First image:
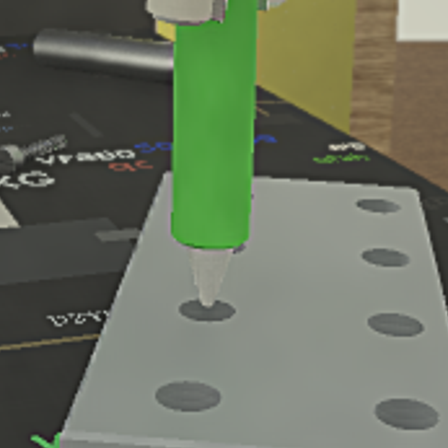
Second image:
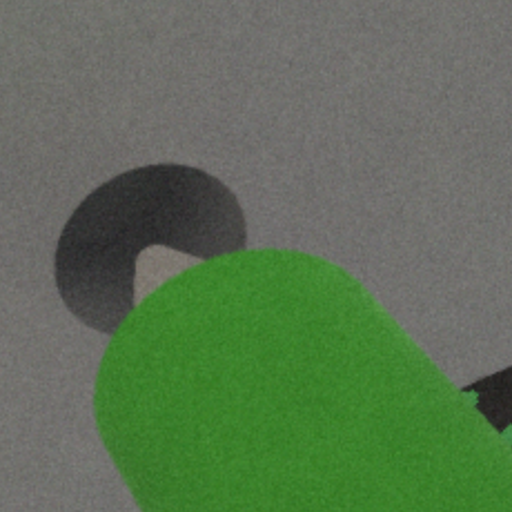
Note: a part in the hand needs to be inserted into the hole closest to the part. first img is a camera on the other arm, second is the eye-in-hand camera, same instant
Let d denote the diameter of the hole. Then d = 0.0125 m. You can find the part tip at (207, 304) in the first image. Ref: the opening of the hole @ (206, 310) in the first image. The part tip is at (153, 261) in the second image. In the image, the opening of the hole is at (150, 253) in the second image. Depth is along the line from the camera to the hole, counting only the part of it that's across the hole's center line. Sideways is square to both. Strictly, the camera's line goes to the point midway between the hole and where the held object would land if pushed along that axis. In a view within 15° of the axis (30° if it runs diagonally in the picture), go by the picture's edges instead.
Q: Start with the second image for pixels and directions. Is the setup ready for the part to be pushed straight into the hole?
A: Yes. It's lined up and straight, so slide it straight in.
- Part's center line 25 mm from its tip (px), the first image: (211, 195)
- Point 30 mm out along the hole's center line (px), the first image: (211, 179)
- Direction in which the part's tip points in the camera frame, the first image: [0.03, 0.88, 0.48]
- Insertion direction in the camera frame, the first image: [0.03, 0.87, 0.49]
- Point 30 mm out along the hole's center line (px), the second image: (332, 491)
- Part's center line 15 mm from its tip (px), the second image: (232, 370)
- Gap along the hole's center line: 0.0013 m
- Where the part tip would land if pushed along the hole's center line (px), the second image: (147, 253)
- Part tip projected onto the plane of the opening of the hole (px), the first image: (207, 309)
